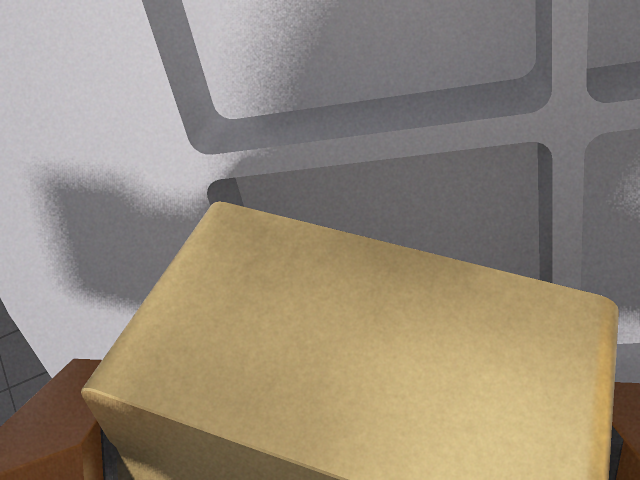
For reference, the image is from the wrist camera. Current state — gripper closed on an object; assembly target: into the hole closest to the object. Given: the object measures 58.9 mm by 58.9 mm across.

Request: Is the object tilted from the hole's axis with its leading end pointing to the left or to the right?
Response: Right

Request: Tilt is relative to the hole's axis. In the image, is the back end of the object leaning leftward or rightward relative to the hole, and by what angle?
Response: Leftward, 13.3°

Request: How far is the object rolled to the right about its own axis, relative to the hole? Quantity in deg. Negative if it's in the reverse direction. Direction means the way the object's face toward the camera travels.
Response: 13.1

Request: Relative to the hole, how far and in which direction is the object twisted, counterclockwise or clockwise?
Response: It's twisted 13.1° clockwise.

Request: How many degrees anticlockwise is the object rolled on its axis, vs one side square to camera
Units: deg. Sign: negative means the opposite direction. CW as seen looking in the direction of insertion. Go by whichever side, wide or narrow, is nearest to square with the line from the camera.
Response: 7.4

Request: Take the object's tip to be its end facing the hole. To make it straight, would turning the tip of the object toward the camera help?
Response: No

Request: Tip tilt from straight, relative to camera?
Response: 13.1° toward the camera.
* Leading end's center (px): (387, 360)
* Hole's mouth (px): (390, 299)
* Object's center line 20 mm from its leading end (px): (349, 467)
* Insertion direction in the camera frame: [0.13, -0.55, 0.83]
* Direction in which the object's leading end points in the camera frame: [0.35, -0.69, 0.63]
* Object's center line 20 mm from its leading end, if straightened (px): (381, 457)
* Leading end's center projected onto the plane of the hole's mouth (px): (390, 299)
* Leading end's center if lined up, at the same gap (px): (386, 360)
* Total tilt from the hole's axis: 18.6°
